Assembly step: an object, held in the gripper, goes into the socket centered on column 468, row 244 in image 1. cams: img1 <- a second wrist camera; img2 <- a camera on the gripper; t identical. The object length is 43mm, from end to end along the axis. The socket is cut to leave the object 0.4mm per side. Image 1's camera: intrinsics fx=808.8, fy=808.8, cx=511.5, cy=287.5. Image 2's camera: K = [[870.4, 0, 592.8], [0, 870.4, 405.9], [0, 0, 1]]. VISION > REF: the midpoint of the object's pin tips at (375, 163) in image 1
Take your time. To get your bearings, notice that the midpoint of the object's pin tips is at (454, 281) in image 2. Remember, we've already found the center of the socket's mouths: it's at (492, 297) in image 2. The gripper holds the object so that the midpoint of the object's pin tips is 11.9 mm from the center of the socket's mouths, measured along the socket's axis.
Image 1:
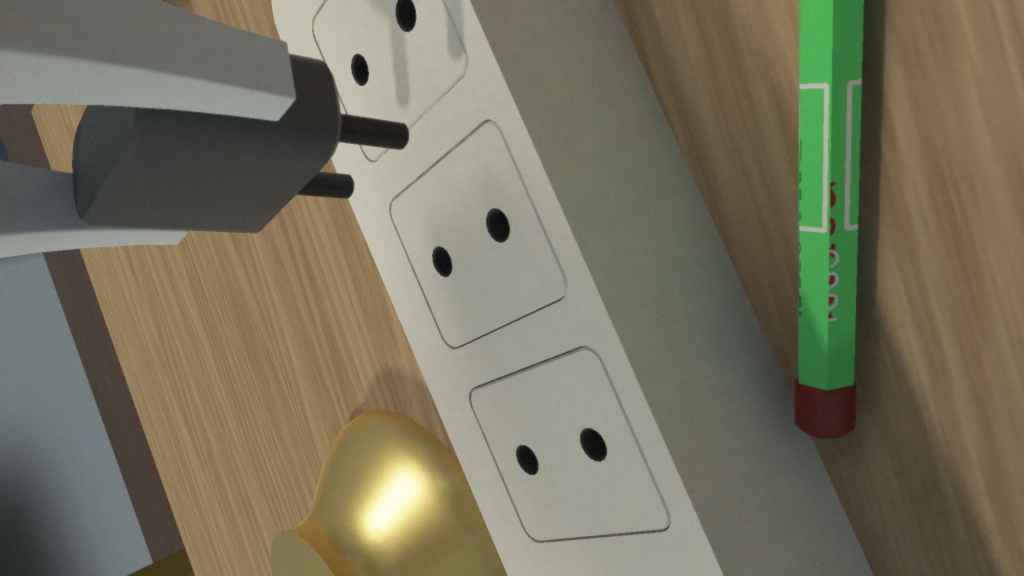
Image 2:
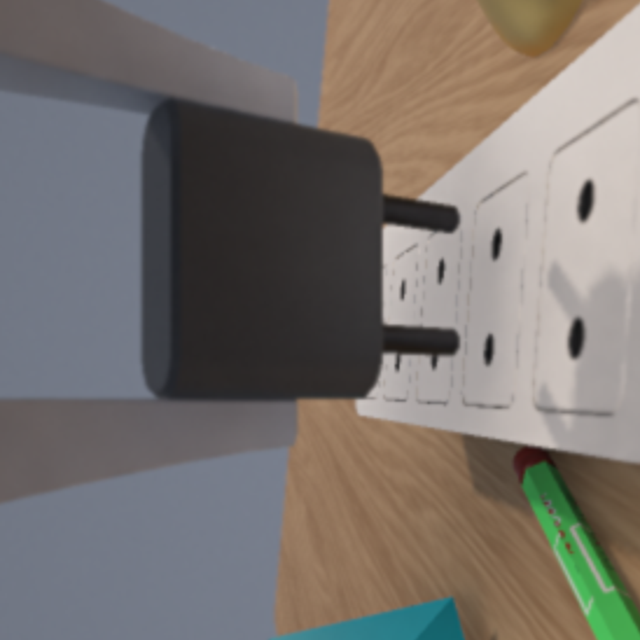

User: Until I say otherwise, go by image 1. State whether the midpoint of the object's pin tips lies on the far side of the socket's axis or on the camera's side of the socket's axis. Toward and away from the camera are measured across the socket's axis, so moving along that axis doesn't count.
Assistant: far side

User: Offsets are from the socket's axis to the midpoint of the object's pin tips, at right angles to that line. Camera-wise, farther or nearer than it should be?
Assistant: Farther

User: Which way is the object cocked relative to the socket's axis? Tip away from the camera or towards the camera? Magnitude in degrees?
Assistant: 0°

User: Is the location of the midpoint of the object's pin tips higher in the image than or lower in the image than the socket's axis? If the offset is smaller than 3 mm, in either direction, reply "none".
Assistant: higher

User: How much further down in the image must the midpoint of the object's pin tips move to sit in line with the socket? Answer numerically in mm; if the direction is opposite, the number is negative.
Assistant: 18

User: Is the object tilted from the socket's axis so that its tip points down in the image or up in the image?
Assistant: down

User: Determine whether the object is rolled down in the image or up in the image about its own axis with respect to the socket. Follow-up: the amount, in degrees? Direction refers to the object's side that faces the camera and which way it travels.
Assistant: up, 2°

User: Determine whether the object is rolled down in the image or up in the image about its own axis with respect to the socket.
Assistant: up
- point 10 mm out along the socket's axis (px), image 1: (423, 258)
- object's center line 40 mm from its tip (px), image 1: (120, 134)
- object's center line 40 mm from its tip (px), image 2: (177, 252)
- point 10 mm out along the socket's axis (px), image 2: (438, 290)
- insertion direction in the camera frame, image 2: [0.91, 0.07, 0.41]
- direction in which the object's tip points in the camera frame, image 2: [0.77, 0.00, 0.64]
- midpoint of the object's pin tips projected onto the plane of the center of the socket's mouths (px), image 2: (526, 290)
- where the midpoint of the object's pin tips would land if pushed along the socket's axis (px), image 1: (430, 151)

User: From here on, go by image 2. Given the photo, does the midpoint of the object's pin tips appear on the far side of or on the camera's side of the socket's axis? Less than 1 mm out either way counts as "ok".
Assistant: camera's side

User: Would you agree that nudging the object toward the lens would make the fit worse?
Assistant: Yes
